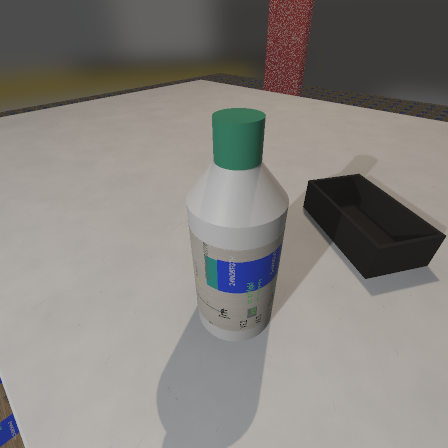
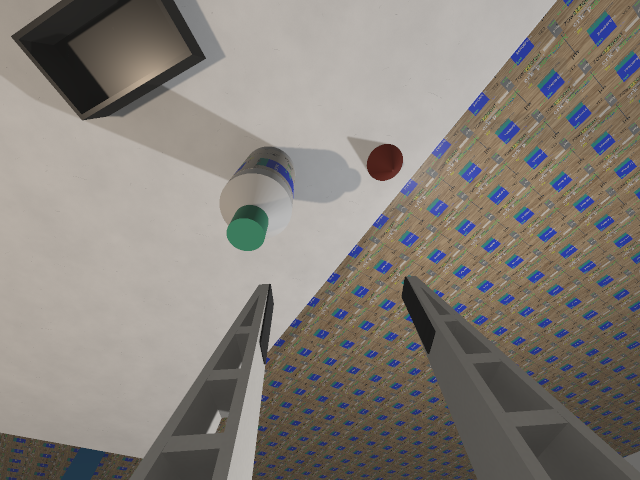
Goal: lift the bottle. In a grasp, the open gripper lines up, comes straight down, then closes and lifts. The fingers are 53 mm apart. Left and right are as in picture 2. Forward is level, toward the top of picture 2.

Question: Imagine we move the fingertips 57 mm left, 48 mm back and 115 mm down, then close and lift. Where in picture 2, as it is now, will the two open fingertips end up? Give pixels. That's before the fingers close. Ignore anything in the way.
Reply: [224, 248] and [286, 245]

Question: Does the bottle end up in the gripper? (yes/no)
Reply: no

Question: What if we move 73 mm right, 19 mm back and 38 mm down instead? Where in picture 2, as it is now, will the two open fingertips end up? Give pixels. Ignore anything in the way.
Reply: [409, 269] and [499, 264]

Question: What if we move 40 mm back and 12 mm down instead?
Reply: [281, 337] and [383, 331]
